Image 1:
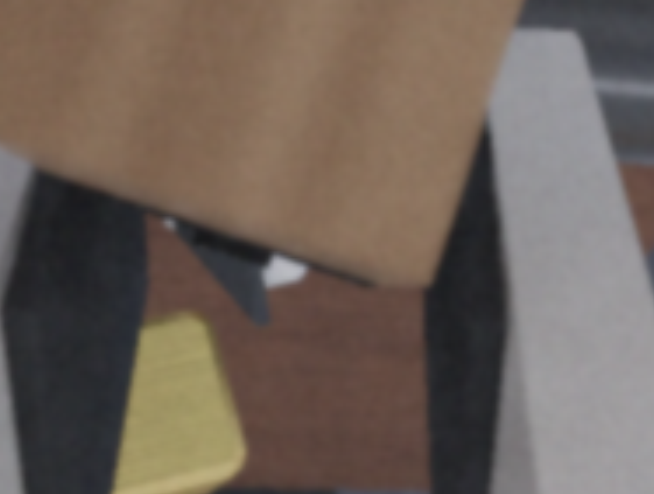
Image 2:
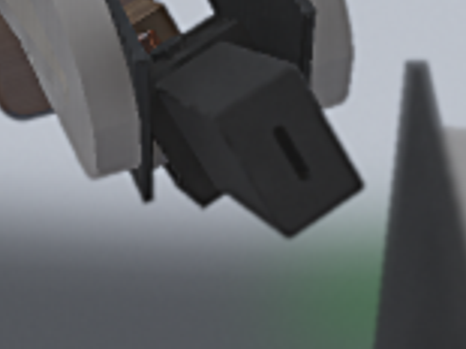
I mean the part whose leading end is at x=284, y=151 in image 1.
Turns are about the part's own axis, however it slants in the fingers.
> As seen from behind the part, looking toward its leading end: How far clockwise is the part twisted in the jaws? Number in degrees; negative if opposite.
+17.2

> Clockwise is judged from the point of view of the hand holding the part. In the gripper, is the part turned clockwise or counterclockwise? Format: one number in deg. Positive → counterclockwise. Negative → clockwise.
-17.2

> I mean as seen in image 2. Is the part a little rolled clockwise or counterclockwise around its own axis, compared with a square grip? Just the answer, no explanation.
counterclockwise

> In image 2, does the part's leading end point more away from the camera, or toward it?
toward

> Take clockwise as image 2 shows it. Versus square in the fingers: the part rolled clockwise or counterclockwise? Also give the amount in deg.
counterclockwise, 17.2°
